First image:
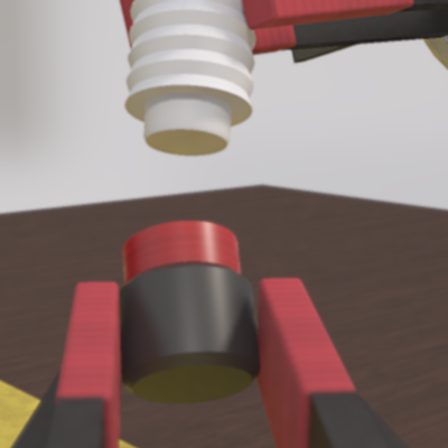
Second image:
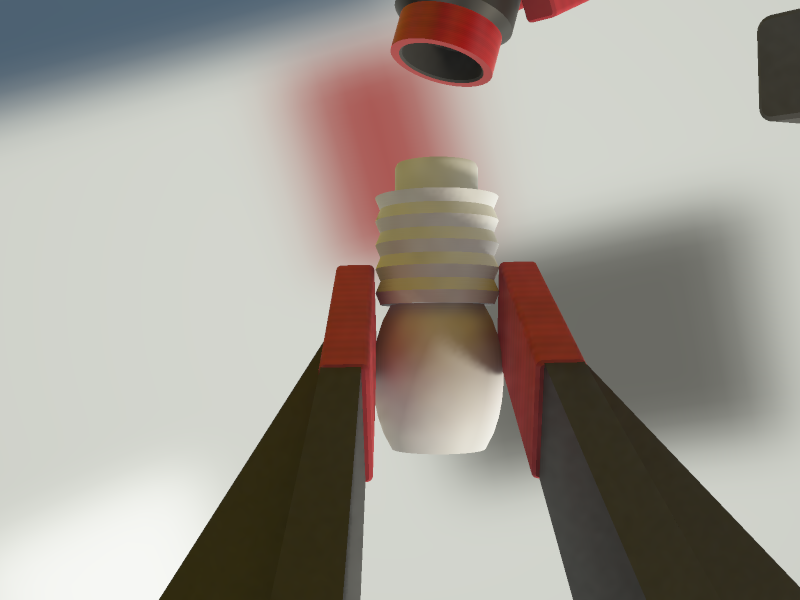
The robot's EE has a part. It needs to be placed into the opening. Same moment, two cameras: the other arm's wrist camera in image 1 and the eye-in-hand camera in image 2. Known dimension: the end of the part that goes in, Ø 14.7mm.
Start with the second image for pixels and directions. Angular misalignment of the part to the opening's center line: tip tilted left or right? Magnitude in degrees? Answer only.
left, 15°
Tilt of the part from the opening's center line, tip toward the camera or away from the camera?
toward
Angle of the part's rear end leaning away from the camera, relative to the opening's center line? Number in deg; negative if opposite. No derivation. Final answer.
3
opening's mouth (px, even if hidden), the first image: (179, 248)
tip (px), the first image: (186, 143)
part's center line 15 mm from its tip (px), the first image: (191, 58)
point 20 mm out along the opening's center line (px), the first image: (170, 144)
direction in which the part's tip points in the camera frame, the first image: [-0.06, 0.99, -0.13]
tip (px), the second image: (436, 164)
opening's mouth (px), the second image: (441, 63)
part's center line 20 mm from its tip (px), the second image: (437, 277)
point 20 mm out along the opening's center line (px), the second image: (412, 168)
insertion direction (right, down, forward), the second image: [0.26, -0.96, 0.11]
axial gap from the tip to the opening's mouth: 18 mm
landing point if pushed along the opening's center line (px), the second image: (462, 69)
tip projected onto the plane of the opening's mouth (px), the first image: (195, 239)
